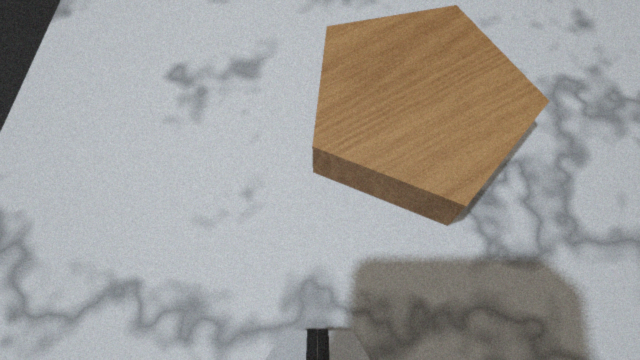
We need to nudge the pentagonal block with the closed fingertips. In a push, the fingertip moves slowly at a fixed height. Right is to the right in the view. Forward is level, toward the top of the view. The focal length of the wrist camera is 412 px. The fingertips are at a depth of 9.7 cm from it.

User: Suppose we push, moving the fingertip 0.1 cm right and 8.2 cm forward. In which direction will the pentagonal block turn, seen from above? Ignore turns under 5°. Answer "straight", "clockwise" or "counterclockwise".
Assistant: clockwise
